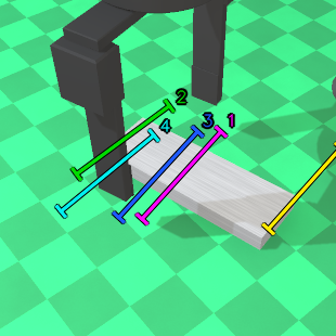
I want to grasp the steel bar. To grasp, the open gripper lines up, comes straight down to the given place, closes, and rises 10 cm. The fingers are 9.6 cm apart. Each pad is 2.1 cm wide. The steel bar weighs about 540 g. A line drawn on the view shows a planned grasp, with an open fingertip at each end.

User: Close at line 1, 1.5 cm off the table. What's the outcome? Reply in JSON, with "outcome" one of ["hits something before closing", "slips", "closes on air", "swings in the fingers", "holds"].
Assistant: {"outcome": "closes on air"}
